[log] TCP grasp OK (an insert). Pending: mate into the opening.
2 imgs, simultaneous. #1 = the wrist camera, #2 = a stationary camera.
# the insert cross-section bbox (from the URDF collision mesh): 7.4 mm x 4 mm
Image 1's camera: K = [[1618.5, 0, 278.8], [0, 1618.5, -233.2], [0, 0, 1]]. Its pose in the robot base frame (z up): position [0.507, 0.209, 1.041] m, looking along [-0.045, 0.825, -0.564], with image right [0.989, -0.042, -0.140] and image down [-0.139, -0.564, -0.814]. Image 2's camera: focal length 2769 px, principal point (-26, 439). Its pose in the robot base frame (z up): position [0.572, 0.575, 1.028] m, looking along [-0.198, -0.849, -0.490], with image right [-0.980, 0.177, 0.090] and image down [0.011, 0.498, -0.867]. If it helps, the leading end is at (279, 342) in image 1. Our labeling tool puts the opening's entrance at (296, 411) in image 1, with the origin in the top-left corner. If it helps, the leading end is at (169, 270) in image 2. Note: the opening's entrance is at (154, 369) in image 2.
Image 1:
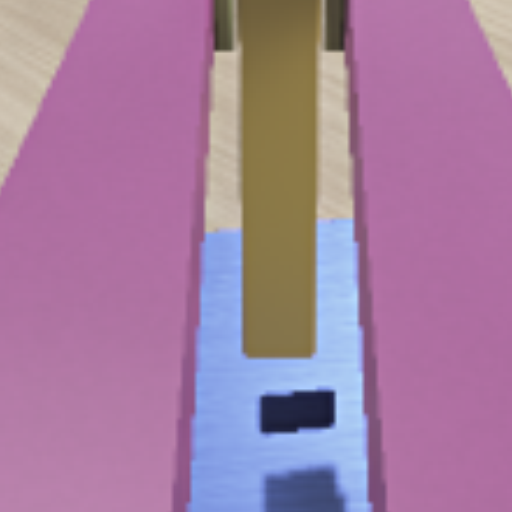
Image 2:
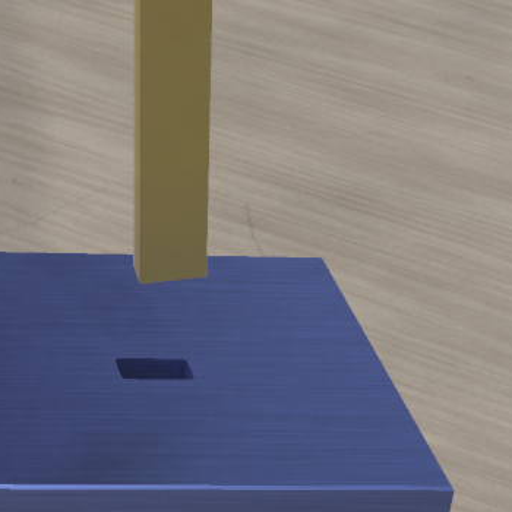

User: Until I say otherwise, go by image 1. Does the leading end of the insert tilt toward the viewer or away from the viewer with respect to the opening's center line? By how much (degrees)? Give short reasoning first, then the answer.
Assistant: If it were straight, the insert would be seen about 37° from end-on
It's seen about 43° from end-on
Its upper end leans 43 - 37 = 6° away from the viewer, so its leading end points toward the viewer
Answer: 6° toward
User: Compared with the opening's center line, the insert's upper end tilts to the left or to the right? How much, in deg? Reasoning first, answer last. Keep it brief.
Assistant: Leading end at (279, 342)
30 mm back along its center line: (279, 115)
If it were straight, that would be at (234, 144)
The difference has a component of 51.0 px to the right
At about 10.67 px/mm, that's 51.0 / 10.67 = 4.8 mm
Its upper end leans asin(4.8 / 30) = 9° that way, so its leading end points to the left
Answer: 9° right
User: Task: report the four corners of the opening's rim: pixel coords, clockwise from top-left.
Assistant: (258, 395), (334, 388), (335, 428), (258, 435)
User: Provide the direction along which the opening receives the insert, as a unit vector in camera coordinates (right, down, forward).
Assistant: [0.14, 0.81, 0.56]
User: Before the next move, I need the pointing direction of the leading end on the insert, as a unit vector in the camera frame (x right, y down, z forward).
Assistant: [0.00, 0.88, 0.47]
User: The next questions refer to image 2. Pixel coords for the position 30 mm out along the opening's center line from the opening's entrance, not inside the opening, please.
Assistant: (189, 119)
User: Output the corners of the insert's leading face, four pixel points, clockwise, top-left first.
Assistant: (132, 264), (199, 256), (207, 276), (139, 284)
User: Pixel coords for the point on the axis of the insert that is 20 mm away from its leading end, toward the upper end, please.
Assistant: (171, 111)
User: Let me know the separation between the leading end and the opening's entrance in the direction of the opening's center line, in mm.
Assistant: 12.2
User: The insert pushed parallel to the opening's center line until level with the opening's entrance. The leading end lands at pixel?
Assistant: (156, 369)
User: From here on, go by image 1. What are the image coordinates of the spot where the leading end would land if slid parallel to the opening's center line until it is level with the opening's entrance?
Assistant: (295, 411)
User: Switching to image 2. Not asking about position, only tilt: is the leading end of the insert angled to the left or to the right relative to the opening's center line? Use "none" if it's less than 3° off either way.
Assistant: Right
